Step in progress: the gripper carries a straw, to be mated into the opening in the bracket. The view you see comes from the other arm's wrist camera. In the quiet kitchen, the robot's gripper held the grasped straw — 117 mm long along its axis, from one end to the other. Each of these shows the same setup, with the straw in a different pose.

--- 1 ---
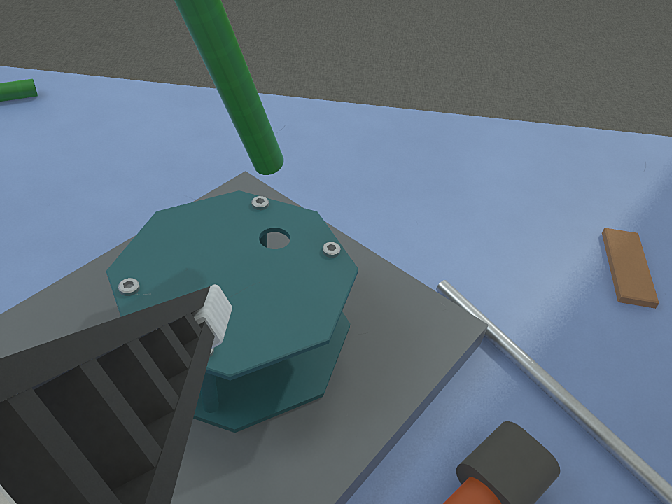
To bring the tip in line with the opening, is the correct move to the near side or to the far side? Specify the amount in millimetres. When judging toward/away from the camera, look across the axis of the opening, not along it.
3.0 mm to the near side
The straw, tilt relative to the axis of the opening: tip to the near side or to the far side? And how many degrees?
15.4° to the far side
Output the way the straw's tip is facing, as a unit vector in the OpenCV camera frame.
[0.17, 0.47, 0.87]

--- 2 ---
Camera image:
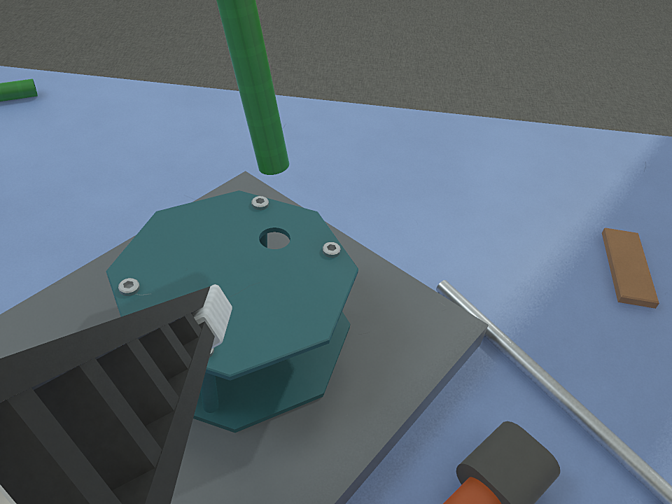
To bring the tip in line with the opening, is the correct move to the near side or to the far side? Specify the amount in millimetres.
0.5 mm to the near side
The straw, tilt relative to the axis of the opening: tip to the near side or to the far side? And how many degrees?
3.7° to the near side
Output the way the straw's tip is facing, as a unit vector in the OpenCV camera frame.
[0.12, 0.74, 0.67]

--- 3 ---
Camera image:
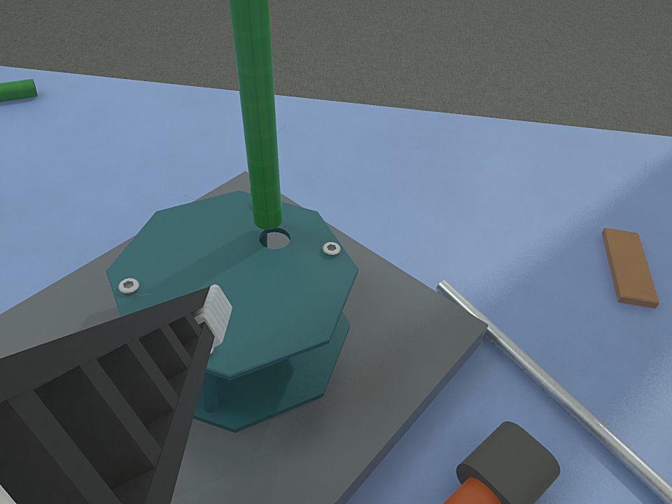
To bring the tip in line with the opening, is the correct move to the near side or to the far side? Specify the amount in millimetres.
3.1 mm to the near side
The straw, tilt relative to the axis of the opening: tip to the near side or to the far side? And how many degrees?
2.4° to the far side
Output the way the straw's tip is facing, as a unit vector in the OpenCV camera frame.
[-0.02, 0.67, 0.74]

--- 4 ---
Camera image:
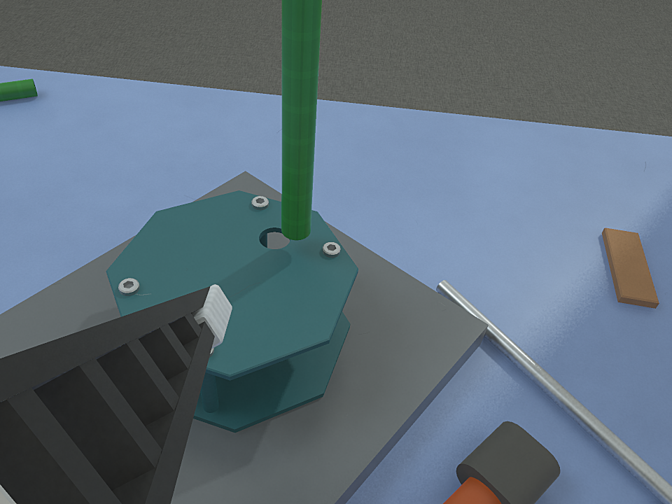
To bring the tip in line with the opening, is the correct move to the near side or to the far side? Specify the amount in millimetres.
4.2 mm to the far side
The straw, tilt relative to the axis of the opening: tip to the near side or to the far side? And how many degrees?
0.4° to the far side
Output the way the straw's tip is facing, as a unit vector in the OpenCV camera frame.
[-0.07, 0.70, 0.71]

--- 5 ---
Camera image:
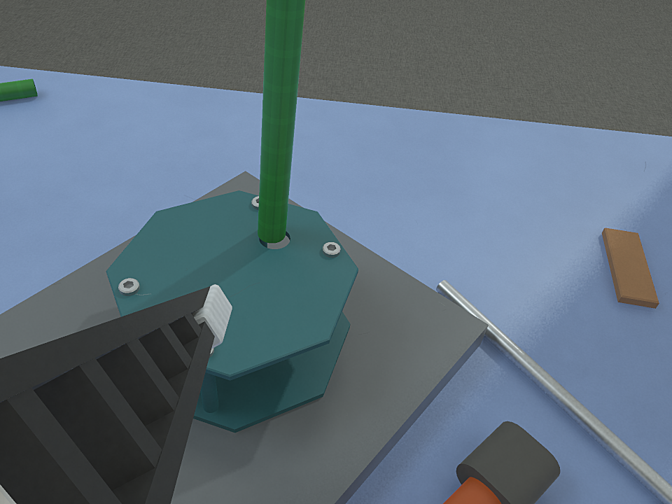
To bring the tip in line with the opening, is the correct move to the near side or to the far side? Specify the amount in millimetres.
2.0 mm to the near side
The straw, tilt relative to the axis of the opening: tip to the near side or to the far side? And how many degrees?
0.7° to the far side
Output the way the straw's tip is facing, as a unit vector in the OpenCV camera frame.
[-0.12, 0.69, 0.71]
